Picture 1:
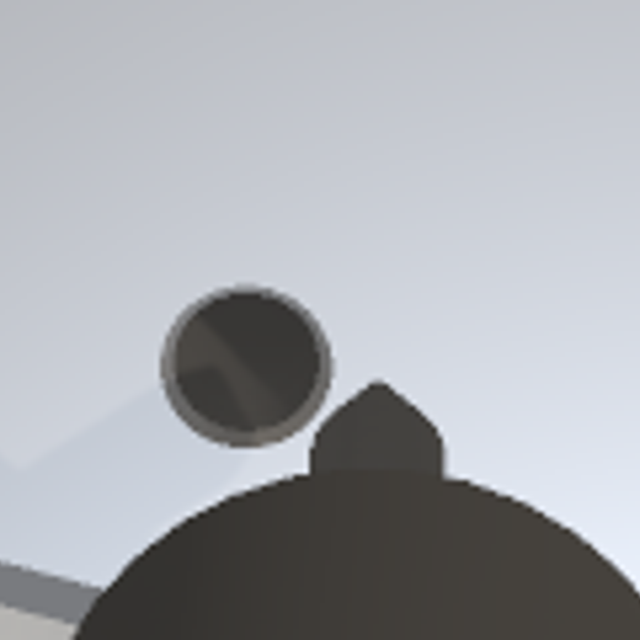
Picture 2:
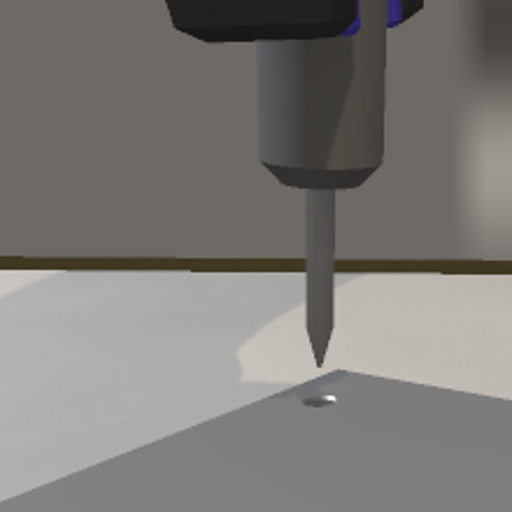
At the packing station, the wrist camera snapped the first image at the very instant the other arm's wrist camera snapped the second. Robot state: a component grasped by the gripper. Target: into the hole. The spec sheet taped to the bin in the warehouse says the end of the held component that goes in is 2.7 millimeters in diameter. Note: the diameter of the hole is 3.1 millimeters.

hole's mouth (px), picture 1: (246, 367)
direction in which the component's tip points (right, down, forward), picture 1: [0.04, -0.11, 0.99]
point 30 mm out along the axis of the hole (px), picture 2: (299, 79)
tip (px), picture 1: (378, 389)
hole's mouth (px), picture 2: (319, 401)

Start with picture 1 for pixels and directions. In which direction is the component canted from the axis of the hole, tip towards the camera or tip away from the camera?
away

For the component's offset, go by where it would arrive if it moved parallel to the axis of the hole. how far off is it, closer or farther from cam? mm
closer, 1 mm
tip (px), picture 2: (319, 367)
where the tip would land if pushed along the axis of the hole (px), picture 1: (374, 305)

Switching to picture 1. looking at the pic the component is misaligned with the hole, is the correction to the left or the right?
to the left

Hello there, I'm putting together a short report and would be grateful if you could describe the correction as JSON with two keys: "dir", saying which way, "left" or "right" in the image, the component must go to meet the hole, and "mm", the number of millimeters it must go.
{"dir": "left", "mm": 3}
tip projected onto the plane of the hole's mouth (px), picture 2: (322, 410)
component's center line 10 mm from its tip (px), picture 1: (376, 583)
